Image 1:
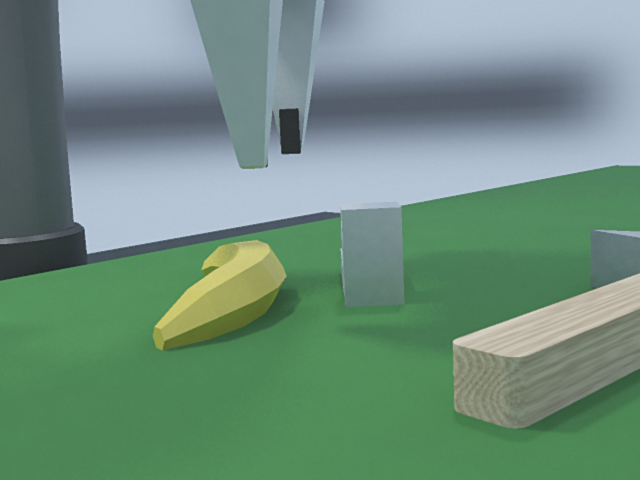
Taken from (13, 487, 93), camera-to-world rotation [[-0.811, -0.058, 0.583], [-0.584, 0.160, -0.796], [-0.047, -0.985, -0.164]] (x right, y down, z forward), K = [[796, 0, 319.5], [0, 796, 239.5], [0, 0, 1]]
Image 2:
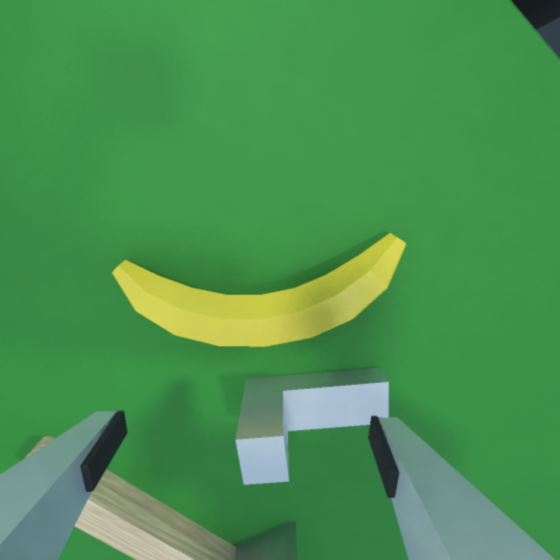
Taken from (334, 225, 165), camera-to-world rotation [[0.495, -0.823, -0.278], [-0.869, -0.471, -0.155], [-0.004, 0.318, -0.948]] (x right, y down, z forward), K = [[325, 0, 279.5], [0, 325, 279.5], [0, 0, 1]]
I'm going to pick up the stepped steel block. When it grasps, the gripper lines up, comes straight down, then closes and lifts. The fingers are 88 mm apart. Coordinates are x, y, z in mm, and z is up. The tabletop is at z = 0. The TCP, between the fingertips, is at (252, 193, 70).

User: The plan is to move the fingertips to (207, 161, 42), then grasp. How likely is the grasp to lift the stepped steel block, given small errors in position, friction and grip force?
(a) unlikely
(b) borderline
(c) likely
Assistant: c
